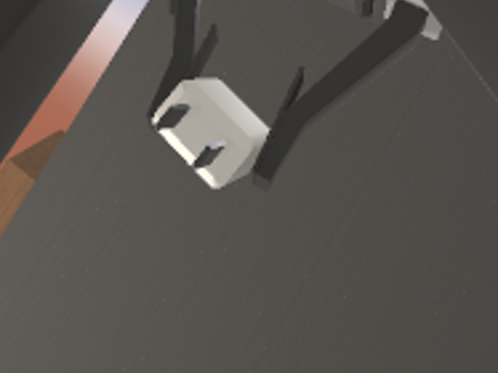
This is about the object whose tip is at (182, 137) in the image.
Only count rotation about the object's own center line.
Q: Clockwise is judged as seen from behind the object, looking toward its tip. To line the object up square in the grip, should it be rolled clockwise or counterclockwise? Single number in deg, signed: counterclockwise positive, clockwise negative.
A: -17.5
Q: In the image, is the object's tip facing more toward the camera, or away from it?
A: Toward
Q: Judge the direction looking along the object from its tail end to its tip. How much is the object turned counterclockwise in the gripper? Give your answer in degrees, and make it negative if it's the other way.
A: 17.5
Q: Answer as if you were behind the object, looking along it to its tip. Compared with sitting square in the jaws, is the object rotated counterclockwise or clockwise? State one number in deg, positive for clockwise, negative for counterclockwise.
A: -17.5
